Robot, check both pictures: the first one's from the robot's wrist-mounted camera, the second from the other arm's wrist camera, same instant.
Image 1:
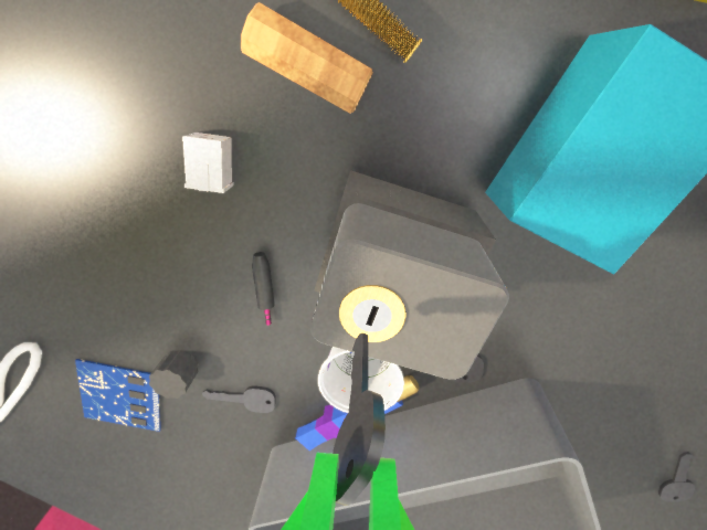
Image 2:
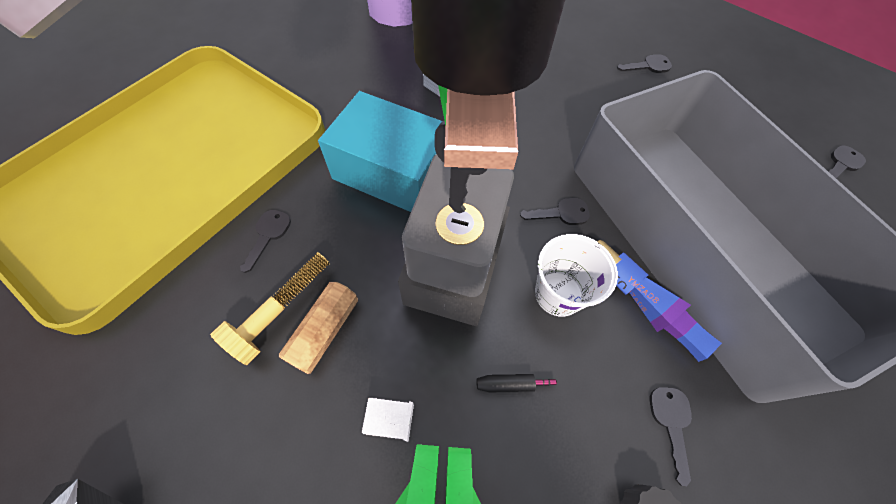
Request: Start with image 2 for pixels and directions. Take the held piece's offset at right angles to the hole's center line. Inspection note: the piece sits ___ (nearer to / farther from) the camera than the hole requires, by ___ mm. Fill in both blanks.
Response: Nearer to, 4 mm

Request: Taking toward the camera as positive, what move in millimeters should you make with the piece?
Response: -4 mm

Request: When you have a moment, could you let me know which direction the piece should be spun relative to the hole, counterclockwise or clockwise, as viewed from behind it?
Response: Counterclockwise

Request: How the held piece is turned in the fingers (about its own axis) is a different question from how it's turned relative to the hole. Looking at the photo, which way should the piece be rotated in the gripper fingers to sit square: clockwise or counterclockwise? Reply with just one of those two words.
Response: counterclockwise

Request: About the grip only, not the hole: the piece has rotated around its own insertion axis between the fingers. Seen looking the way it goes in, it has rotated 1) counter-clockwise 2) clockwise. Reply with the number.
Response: 2

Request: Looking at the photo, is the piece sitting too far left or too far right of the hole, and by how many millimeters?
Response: Too far left, 2 mm

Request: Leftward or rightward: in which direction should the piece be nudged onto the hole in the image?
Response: Rightward

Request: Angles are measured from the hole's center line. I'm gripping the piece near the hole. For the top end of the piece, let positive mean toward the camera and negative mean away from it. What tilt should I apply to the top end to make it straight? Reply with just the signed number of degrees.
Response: 2
